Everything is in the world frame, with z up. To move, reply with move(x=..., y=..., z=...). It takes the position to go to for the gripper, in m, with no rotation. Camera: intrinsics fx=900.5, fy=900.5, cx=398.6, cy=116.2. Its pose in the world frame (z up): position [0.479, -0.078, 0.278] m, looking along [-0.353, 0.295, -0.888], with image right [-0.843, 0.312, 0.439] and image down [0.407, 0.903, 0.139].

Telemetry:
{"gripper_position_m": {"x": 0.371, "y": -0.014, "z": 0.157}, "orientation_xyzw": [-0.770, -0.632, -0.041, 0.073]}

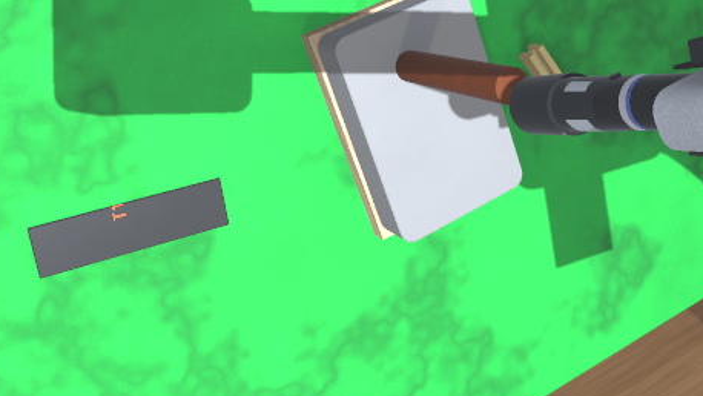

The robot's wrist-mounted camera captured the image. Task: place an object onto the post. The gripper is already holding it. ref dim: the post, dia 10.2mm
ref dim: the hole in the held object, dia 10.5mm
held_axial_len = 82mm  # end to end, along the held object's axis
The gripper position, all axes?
{"x": 0.371, "y": -0.014, "z": 0.157}

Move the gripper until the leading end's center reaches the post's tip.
move(x=0.371, y=-0.018, z=0.148)

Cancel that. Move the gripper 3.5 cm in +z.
move(x=0.371, y=-0.014, z=0.192)
